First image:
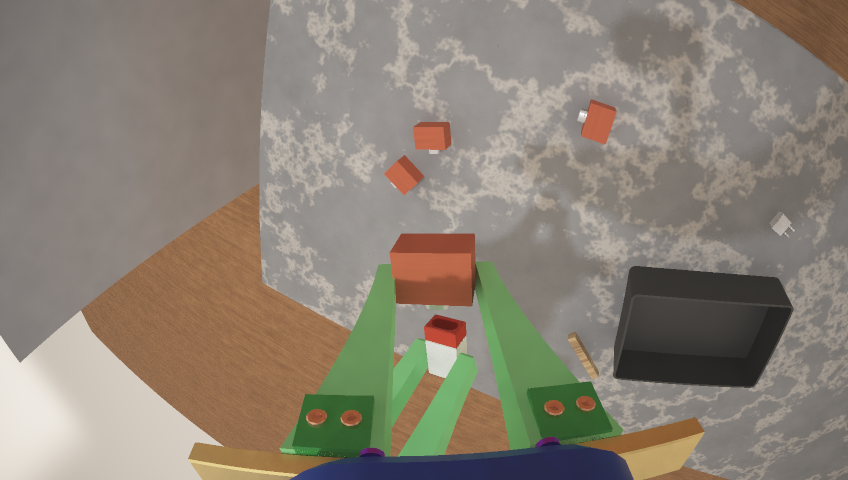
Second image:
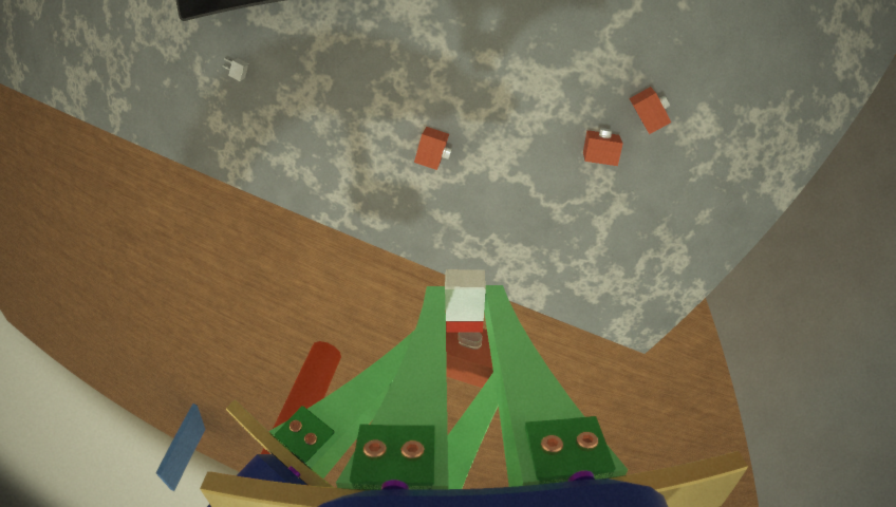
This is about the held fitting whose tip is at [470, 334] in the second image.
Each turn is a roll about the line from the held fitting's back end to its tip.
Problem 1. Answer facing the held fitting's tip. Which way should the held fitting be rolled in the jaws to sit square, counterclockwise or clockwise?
clockwise
